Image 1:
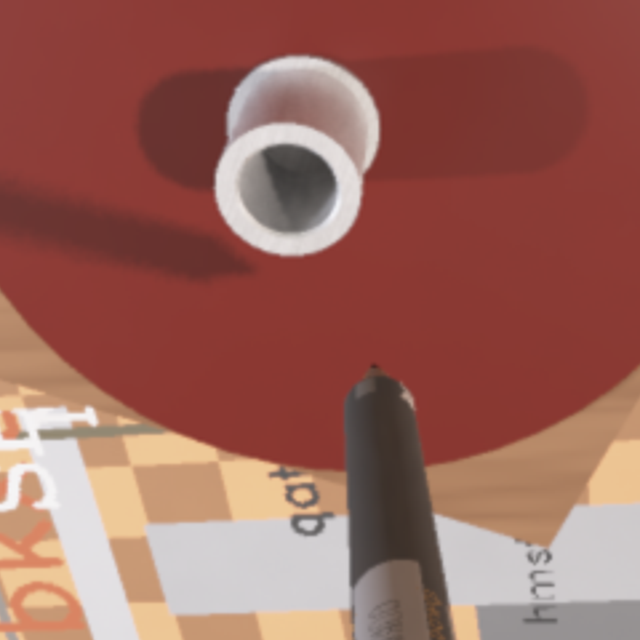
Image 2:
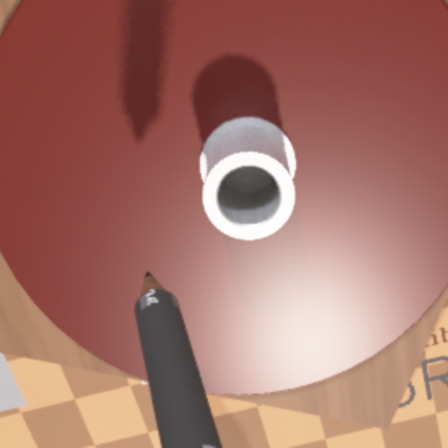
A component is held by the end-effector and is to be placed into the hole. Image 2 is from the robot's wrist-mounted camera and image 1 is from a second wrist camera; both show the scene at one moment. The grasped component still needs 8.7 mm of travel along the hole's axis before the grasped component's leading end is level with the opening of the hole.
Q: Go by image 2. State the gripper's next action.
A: Swing the component's back end 14° to the left, pivoting on its leading end. Move the component 23.0 mm to the right and 21.2 mm toward the viewer. Then push it straight in.
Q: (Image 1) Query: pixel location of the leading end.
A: (374, 366)
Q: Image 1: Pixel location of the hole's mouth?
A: (288, 191)
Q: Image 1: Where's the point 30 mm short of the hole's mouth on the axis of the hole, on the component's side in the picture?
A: (264, 284)
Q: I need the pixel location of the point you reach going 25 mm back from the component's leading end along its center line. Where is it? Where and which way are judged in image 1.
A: (381, 429)
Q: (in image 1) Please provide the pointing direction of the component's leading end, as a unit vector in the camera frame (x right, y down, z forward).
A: [-0.08, -0.28, 0.96]
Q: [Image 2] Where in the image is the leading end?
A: (147, 273)
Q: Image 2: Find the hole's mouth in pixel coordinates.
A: (248, 197)
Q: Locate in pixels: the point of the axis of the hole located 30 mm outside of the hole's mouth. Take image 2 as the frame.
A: (250, 245)
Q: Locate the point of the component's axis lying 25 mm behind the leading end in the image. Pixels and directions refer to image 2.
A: (161, 326)
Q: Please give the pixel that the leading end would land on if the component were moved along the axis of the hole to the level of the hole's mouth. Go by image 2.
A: (151, 258)
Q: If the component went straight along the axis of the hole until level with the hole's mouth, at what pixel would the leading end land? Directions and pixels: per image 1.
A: (376, 338)
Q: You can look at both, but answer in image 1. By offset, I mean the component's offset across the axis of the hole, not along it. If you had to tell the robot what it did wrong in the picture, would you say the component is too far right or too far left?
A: I'd say it's too far right.
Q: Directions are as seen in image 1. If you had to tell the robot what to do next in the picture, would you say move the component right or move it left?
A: I'd say move it left.
